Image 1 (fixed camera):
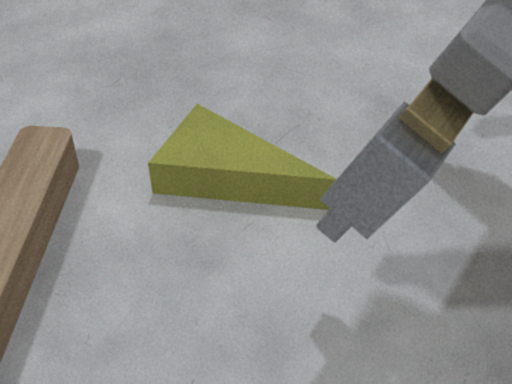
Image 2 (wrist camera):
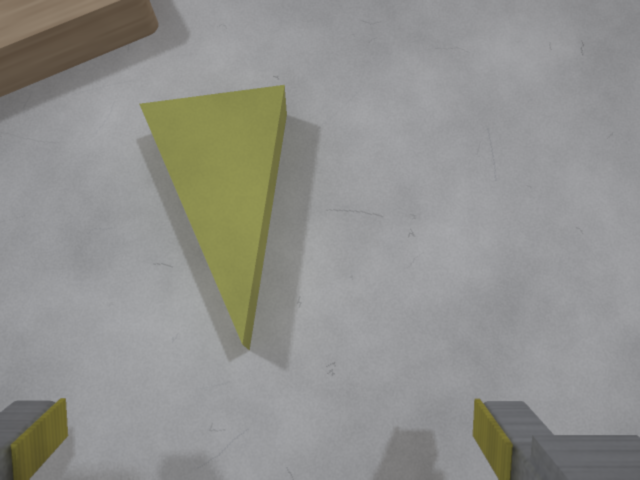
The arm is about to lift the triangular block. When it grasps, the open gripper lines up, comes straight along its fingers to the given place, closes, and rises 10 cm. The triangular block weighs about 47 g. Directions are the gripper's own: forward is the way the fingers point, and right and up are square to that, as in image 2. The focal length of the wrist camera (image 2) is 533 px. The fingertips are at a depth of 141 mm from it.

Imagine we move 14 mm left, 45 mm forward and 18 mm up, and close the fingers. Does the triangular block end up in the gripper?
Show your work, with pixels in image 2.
Open fingertips: (82, 304) and (395, 306)
Their height above the table: 11 mm
Way in: clear.
The fingers overlap it by 14 mm from their tips.
Width at the pads: 10 mm
Once gripped, the pads press on it about 15° from head-on.
Weight: about 47 g
Center of mass: (226, 182)
The pads can hold that.
Answer: Yes

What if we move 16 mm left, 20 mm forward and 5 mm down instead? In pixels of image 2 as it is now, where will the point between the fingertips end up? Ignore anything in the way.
(222, 402)

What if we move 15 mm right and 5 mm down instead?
(329, 434)
